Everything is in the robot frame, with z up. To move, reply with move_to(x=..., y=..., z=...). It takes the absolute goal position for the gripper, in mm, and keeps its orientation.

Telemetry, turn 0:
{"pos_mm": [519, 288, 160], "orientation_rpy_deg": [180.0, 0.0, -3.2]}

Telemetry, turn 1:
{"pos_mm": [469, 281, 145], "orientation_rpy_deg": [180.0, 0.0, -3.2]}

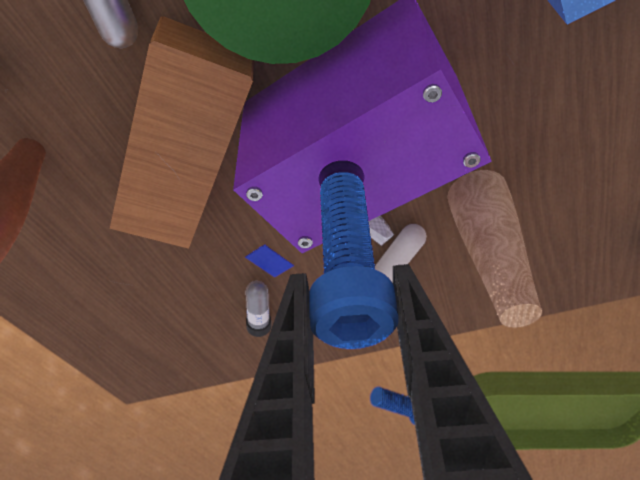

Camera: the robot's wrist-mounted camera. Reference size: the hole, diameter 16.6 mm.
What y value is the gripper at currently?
281

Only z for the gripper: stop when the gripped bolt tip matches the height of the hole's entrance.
move_to(x=469, y=281, z=140)

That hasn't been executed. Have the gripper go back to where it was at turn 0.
move_to(x=519, y=288, z=160)
